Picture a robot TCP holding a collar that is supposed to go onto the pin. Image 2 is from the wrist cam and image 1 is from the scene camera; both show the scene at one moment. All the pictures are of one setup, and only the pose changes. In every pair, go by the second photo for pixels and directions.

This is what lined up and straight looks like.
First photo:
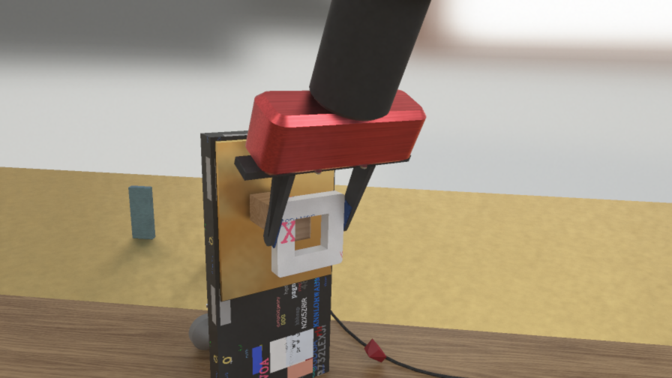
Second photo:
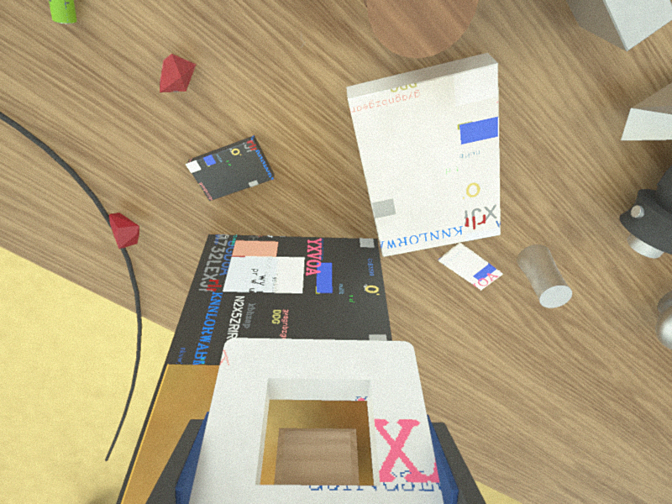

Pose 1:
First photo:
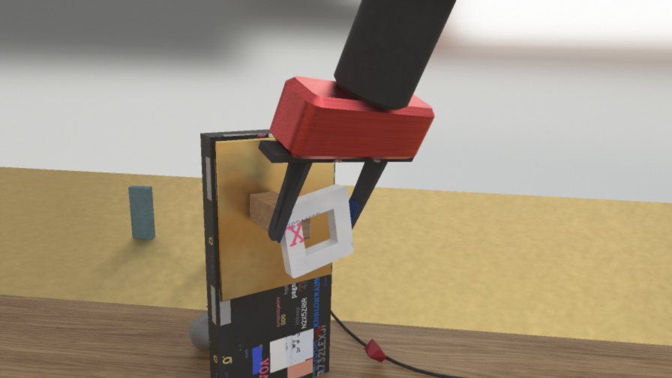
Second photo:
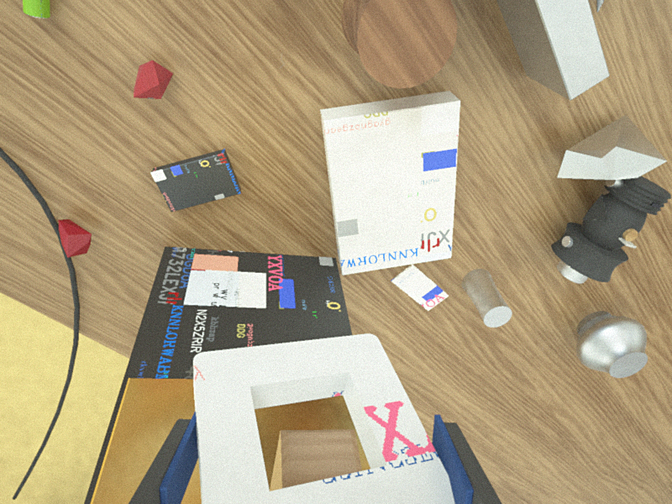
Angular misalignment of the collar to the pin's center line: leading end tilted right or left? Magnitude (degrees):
1° right
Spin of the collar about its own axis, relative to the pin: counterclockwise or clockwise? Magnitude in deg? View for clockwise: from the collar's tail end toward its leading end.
10° counterclockwise
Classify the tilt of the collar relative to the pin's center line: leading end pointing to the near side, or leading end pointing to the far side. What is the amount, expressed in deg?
0°
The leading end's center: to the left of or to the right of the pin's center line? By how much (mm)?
4.5 mm left
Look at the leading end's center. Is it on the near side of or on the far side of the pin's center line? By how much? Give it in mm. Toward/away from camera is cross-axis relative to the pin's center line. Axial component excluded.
3.3 mm to the near side
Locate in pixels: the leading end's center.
(309, 447)

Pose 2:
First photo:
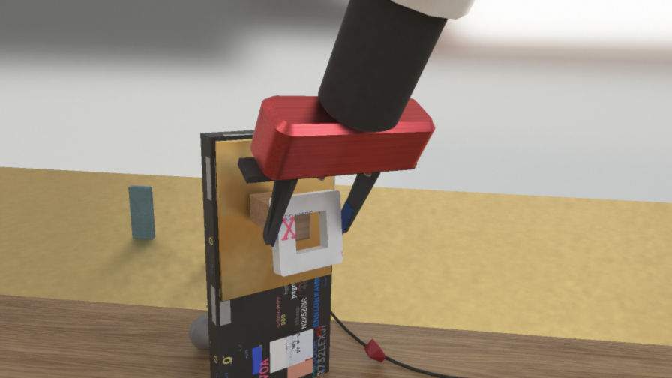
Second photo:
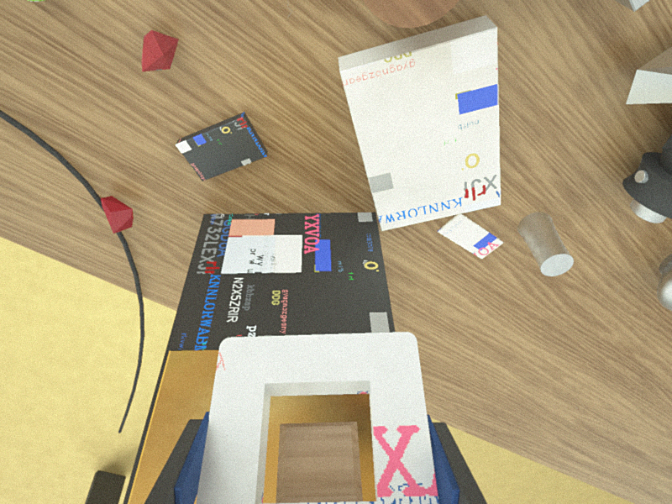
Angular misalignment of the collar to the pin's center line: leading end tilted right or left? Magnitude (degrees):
4° right
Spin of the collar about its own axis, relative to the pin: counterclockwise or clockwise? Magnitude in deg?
1° clockwise
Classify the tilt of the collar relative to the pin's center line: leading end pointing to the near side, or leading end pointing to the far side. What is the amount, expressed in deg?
10° to the far side
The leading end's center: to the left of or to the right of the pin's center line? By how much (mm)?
0.2 mm right
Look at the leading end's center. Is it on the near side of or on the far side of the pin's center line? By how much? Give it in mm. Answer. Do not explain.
0.0 mm
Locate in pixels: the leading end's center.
(319, 447)

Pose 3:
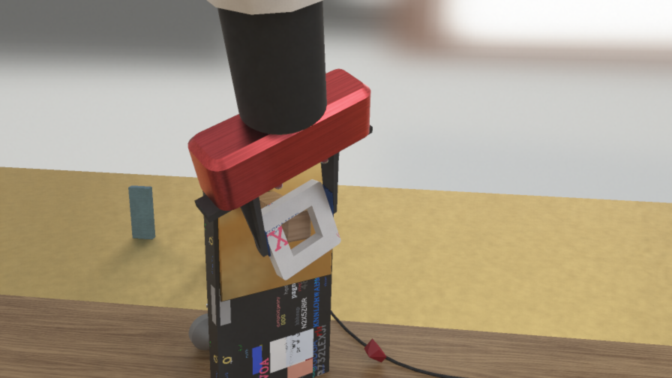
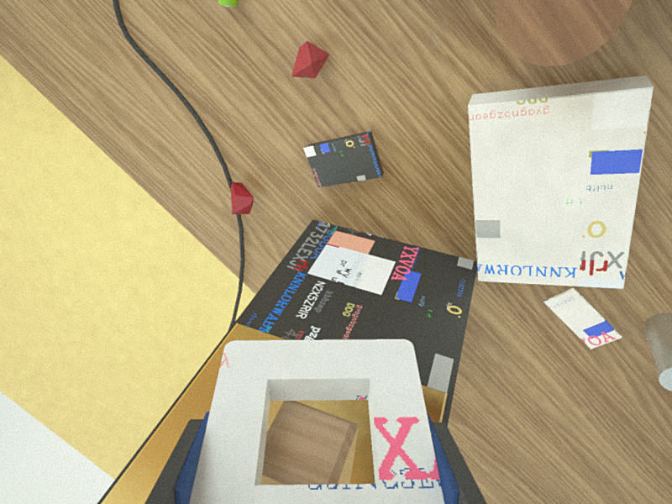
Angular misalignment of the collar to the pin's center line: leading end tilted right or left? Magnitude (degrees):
3° right
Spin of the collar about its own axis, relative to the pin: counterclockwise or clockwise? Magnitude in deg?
21° counterclockwise
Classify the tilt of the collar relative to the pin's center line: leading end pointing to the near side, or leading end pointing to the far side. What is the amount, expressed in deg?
0°
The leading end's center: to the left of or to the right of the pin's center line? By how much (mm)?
3.3 mm right
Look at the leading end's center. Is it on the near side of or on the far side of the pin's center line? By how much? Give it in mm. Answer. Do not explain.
2.4 mm to the near side
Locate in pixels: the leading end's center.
(318, 447)

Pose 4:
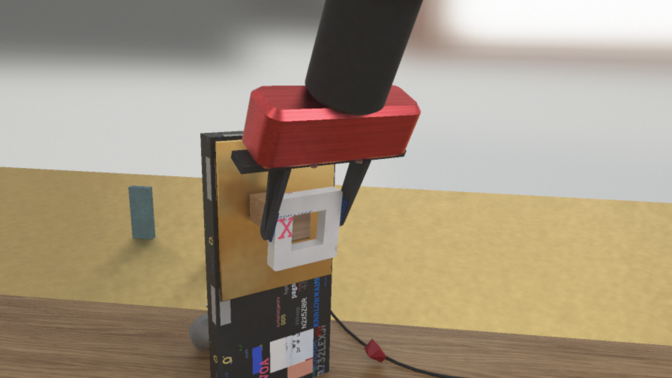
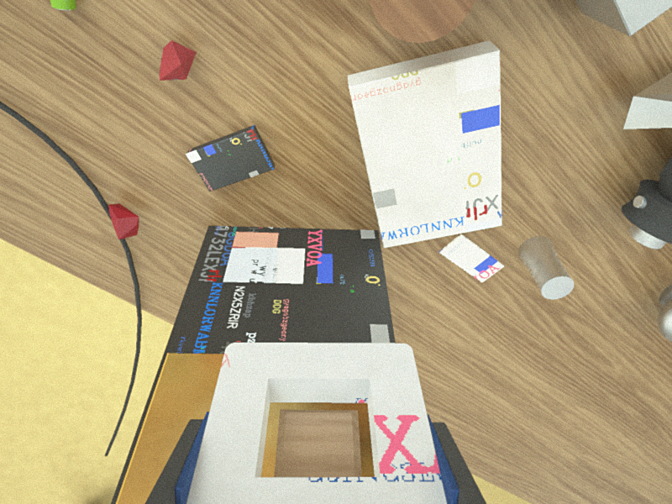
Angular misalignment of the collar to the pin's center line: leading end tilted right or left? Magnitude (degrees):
1° right
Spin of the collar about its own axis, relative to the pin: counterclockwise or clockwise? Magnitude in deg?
0°
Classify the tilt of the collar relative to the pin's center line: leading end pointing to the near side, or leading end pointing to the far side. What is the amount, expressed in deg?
6° to the near side
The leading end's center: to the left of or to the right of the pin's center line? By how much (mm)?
0.0 mm
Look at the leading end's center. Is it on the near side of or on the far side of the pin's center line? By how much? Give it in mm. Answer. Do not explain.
2.6 mm to the near side
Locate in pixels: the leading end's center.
(318, 447)

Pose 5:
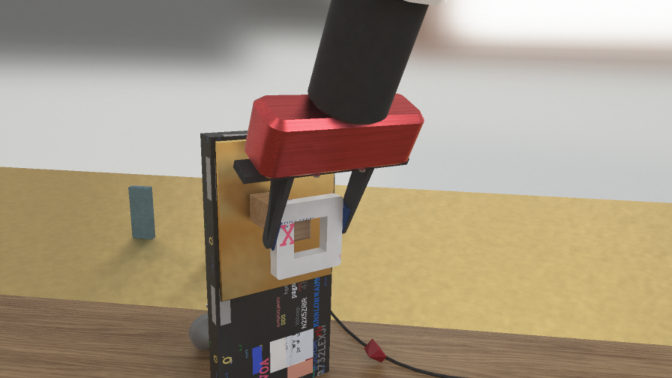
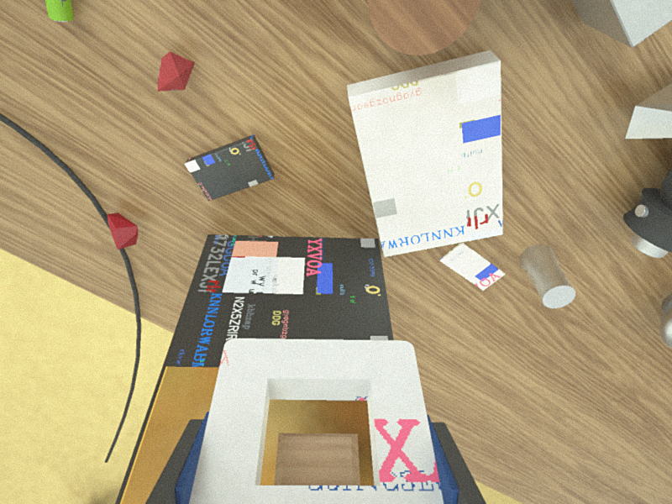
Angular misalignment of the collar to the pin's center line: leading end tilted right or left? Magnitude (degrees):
0°
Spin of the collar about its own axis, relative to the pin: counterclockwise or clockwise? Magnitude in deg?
0°
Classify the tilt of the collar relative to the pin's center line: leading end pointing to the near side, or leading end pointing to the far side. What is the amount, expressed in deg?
0°
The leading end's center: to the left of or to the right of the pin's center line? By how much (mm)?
0.2 mm left
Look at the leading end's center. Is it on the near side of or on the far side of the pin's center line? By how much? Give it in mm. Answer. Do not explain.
2.4 mm to the far side
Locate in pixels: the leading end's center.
(318, 447)
